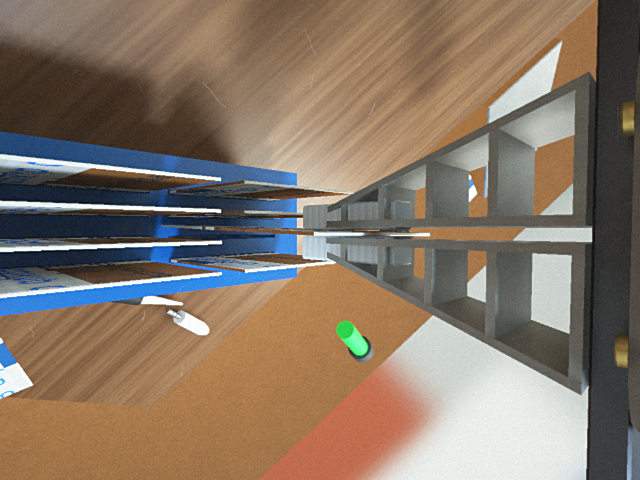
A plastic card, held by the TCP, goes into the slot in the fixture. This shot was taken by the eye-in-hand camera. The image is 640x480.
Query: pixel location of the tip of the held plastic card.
[222, 227]

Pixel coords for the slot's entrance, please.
[227, 236]

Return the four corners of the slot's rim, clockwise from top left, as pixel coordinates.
[171, 236], [272, 234], [272, 237], [171, 239]

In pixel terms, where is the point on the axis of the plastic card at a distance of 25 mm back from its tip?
[255, 228]

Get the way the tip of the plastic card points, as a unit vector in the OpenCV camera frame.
[-0.71, -0.05, 0.70]

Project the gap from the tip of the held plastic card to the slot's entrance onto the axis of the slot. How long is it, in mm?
1.8 mm

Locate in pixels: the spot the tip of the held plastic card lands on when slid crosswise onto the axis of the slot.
[230, 236]

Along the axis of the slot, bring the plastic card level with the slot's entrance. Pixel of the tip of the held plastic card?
[220, 226]

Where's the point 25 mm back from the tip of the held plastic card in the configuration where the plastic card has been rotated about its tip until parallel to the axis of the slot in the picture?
[256, 227]

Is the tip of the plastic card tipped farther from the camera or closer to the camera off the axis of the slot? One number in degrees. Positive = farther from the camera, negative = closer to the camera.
1.1

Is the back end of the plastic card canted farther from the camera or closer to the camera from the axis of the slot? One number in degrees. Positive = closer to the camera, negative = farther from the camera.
1.1

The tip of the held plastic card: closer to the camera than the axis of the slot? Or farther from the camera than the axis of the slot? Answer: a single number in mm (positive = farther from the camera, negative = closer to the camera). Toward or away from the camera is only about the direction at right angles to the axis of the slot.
-4.1

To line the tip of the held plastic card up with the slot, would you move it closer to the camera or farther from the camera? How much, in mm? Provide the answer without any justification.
4.1 mm farther
